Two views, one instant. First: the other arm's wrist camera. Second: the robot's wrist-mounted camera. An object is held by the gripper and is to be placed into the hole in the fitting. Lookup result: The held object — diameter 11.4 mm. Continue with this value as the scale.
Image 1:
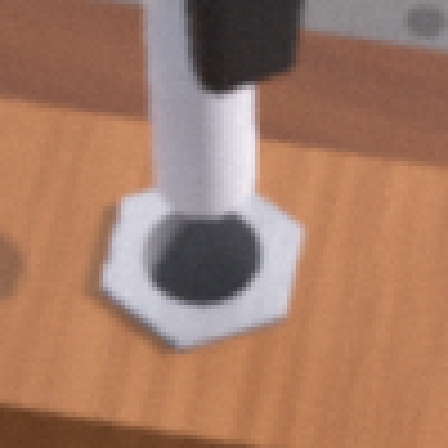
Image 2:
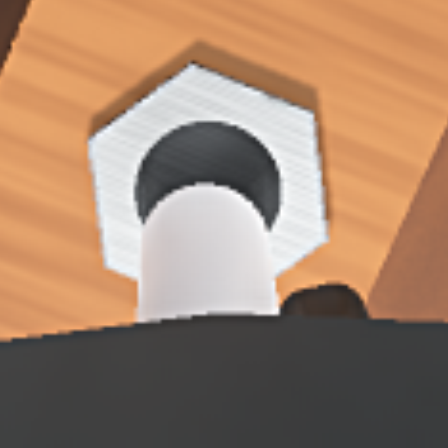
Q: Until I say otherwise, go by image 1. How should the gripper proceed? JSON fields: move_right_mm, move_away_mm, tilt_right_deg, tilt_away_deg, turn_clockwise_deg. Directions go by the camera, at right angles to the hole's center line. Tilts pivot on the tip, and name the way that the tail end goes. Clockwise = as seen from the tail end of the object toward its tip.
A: {"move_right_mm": -0.5, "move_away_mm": 0.5, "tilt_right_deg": 0, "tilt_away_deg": 0, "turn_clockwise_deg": 0}
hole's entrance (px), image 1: [202, 254]
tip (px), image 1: [204, 176]
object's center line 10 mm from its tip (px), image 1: [202, 125]
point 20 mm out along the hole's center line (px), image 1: [199, 158]
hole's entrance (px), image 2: [208, 192]
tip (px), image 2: [204, 245]
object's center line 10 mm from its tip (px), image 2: [206, 277]
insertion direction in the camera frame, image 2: [0.00, -0.19, 0.98]
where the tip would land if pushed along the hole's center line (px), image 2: [202, 196]
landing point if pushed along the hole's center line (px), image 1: [206, 257]
